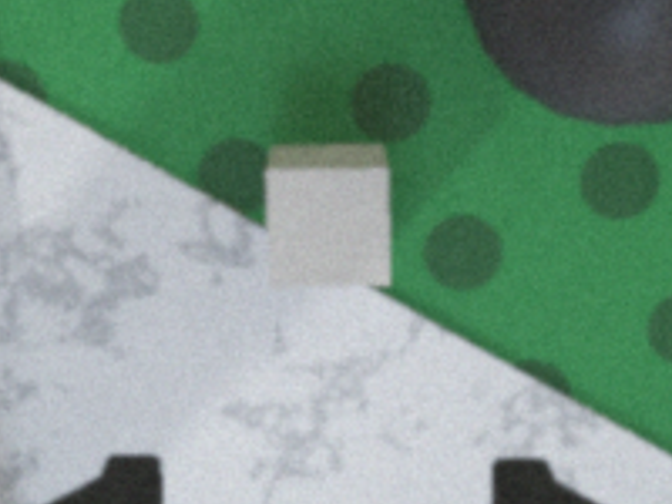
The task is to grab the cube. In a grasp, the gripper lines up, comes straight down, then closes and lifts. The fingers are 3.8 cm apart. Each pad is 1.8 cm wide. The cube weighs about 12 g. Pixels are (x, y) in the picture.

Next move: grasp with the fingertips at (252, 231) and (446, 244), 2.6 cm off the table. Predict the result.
The fingers miss it, and close on air.
